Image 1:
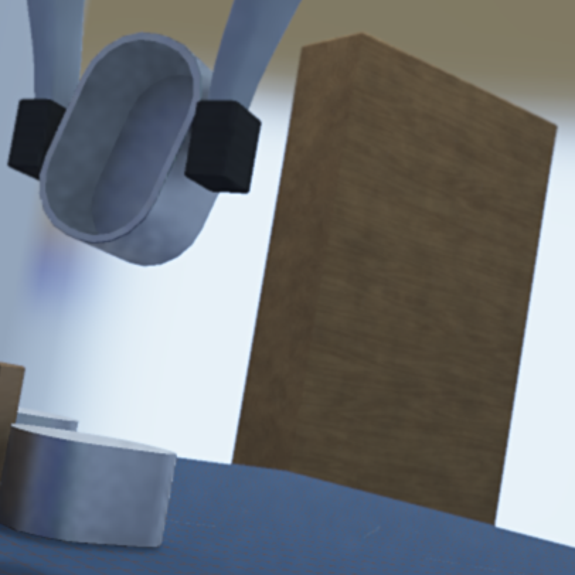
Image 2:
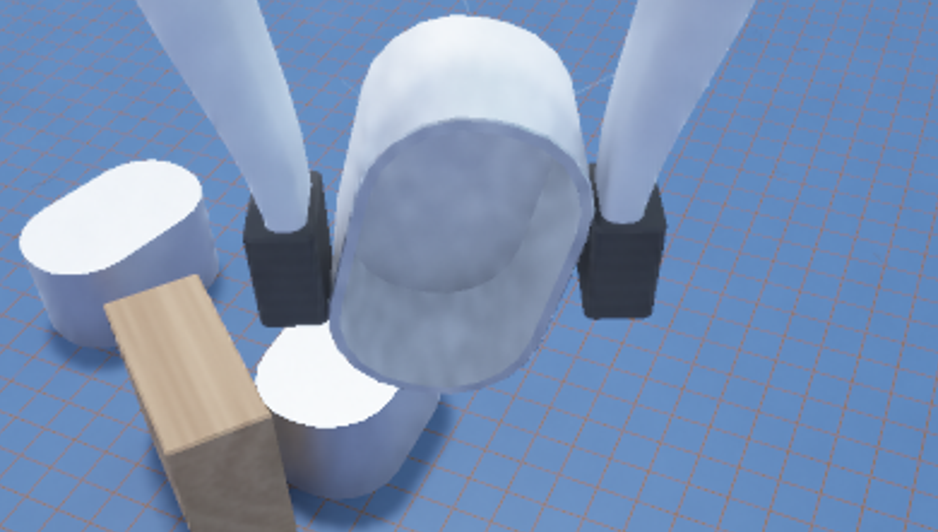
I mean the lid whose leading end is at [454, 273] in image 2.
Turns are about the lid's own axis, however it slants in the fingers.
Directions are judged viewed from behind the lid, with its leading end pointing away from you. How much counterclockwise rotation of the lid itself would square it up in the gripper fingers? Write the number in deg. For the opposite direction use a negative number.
-16

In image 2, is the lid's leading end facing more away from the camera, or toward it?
toward

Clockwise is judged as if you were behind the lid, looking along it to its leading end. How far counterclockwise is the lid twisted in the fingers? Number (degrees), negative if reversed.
+16

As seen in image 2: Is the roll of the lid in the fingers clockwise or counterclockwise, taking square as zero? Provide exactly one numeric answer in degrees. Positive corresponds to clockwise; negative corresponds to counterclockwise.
+16
